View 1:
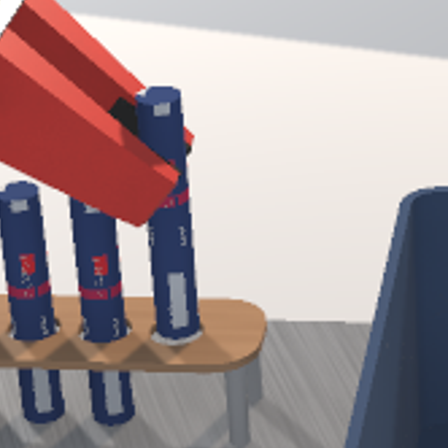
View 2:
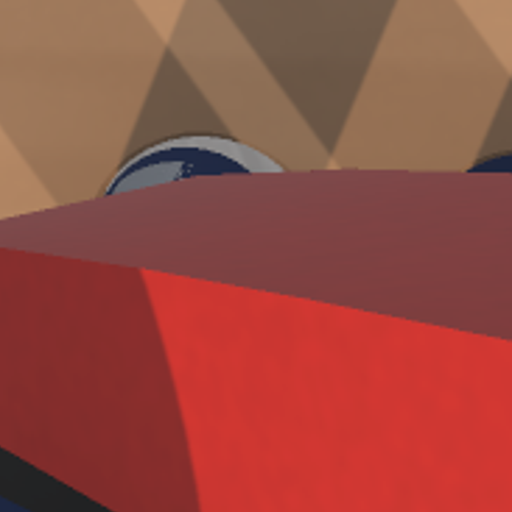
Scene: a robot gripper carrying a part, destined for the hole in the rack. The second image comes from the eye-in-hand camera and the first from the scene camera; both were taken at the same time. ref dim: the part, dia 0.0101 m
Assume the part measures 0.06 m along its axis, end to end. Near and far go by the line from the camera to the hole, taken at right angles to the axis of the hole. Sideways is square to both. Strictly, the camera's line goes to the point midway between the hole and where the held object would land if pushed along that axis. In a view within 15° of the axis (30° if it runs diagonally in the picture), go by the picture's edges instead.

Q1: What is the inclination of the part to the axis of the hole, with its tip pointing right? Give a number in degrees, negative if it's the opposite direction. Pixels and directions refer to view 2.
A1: 0
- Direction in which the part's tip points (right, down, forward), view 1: [0.05, 0.90, 0.44]
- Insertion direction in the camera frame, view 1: [0.05, 0.89, 0.44]

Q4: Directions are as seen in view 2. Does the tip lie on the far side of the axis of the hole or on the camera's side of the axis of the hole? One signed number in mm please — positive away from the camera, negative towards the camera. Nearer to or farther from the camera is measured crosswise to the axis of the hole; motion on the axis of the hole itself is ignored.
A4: -0.6

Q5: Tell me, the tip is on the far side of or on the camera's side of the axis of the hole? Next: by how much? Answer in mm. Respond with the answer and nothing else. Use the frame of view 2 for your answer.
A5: Camera's side, 0.6 mm
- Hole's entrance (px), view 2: (205, 254)
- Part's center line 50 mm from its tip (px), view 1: (161, 134)
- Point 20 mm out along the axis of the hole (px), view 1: (169, 255)
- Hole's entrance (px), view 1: (176, 330)
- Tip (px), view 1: (178, 328)
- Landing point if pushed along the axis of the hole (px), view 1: (178, 332)
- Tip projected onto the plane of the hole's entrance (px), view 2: (192, 236)
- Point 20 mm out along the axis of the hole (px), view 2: (154, 381)

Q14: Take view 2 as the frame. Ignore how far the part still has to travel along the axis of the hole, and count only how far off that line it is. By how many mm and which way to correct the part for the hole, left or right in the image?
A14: 1.0 mm right

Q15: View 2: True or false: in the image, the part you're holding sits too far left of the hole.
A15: True
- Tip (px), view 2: (190, 242)
